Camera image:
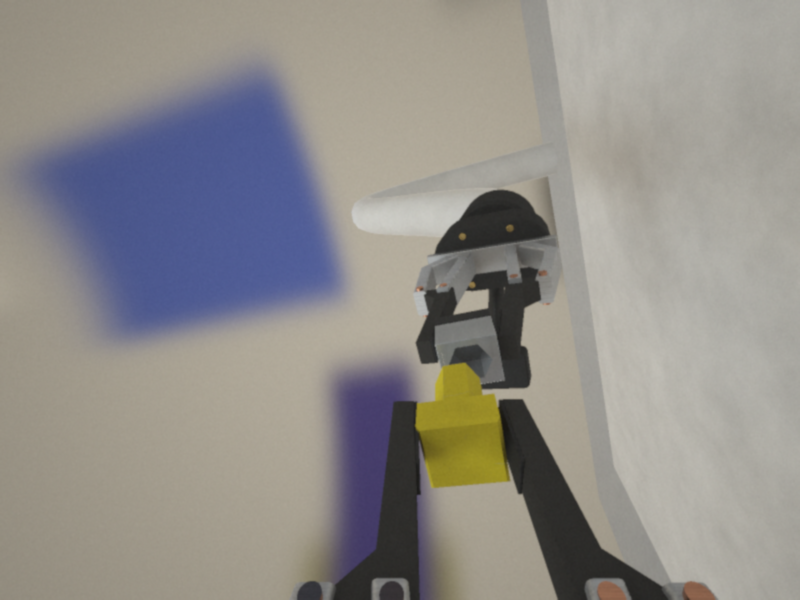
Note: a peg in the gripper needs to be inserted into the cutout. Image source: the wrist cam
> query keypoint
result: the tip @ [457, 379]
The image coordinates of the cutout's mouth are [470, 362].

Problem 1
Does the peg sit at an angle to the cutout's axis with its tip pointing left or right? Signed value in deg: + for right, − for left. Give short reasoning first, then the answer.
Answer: Tip at [457, 379]
30 mm back along its center line: [461, 432]
If it were straight, that would be at [461, 432]
The difference has a component of 0.0 px left
At about 3.1 px/mm, that's 0.0 / 3.1 = 0.0 mm
Its back end leans asin(0.0 / 30) = 0° that way
So: 0
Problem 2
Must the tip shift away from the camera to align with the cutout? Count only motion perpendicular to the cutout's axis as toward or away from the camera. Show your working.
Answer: Tip at [457, 379], cutout at [470, 362]
Gap along the axis ≈ 8.8 mm
Pushed straight in, it lands at [455, 367]
Its miss has a component of 3.1 px away from the camera
Scale that way ≈ 2.07 px/mm
Offset = 3.1 / 2.07 = 1.5 mm
So: no
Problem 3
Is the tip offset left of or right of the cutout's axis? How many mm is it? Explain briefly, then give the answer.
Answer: Tip at [457, 379], cutout at [470, 362]
Gap along the axis ≈ 8.8 mm
Pushed straight in, it lands at [455, 367]
Its miss has a component of 14.8 px left
Scale that way ≈ 2.42 px/mm
Offset = 14.8 / 2.42 = 6.1 mm
So: left, 6.1 mm
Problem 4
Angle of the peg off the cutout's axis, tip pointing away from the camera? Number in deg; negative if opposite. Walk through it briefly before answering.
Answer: If it were straight, the peg would be seen about 34° from end-on
It's seen about 34° from end-on
Its back end leans 34 - 34 = 0°
So: 0
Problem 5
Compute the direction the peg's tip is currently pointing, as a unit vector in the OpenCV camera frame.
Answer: [0.10, -0.36, 0.93]
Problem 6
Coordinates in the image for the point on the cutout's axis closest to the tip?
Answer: [472, 374]
